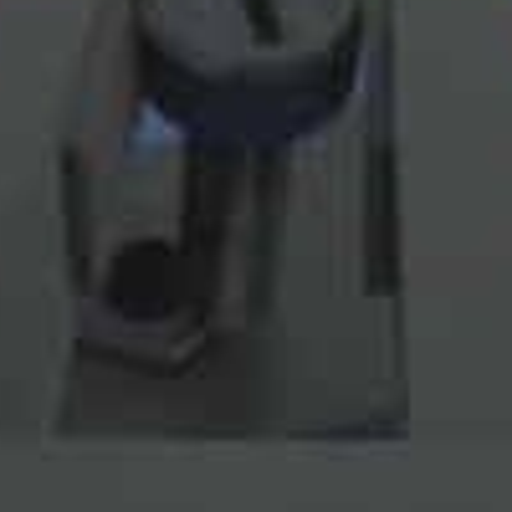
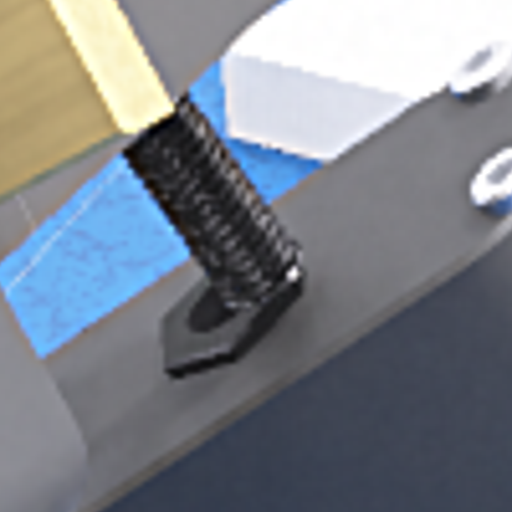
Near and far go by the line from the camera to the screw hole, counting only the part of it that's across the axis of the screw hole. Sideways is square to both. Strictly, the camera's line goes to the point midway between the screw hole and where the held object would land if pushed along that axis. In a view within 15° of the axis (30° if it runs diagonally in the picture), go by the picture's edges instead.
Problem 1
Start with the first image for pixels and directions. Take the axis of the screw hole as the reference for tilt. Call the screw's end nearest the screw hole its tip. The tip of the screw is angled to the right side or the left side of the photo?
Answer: It is angled to the left side.

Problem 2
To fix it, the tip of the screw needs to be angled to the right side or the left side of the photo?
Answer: It needs to be angled to the right side.

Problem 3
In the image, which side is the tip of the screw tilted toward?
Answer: Left

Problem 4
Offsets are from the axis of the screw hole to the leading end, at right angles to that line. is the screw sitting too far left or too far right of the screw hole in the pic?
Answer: too far right

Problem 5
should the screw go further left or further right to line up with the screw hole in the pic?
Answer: further left

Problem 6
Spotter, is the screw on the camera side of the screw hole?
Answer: Yes

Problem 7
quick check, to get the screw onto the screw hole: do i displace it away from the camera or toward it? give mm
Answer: away from the camera, 4 mm

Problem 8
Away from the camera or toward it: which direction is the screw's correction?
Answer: Away from the camera.
